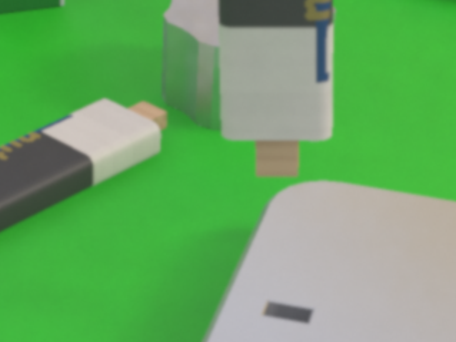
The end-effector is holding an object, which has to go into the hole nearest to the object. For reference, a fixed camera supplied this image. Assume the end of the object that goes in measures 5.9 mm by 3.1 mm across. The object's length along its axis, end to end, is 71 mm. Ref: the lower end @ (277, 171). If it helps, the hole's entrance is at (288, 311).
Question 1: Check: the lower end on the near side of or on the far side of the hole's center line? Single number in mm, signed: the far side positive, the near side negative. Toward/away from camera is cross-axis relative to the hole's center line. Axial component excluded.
+3

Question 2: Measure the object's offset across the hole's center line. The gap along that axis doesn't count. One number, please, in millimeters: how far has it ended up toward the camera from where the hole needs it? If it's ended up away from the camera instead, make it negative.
-3 mm

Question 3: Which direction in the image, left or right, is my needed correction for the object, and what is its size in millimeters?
Right, 3 mm

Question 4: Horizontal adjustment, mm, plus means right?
3 mm

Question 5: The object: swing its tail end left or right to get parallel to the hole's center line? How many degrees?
4° right

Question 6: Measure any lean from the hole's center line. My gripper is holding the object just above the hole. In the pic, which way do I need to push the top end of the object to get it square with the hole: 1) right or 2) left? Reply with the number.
1

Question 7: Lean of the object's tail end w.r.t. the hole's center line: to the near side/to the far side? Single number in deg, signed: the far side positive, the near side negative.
0

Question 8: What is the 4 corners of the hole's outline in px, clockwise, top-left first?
(268, 299), (313, 307), (307, 322), (262, 314)

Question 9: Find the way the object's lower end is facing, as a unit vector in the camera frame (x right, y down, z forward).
[0.01, 0.83, 0.56]

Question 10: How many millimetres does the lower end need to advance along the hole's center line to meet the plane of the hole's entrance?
22 mm

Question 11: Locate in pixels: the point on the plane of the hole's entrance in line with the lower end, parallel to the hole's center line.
(268, 299)
